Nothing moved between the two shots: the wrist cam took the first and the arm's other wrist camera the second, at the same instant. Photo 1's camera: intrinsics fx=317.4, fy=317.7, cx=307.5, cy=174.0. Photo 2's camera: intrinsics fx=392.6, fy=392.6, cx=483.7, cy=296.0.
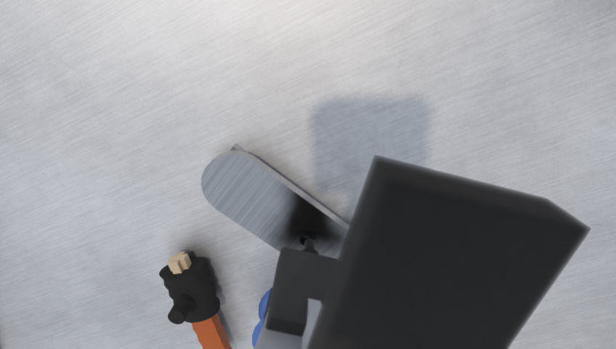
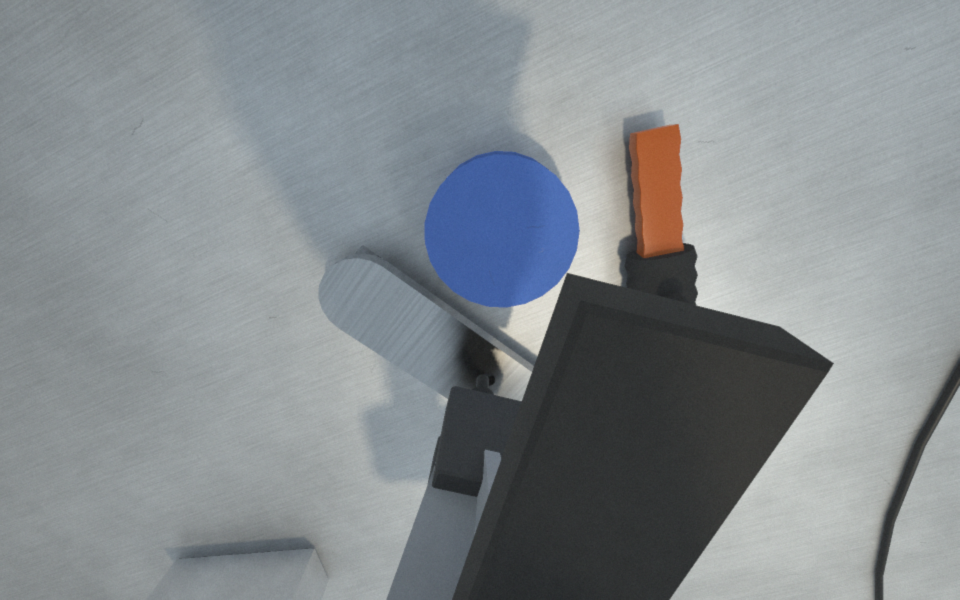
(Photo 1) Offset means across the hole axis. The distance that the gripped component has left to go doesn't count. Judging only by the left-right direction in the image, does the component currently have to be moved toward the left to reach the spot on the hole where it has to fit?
Yes
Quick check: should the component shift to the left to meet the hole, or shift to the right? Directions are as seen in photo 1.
It should shift to the left.
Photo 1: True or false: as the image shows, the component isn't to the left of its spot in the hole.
True
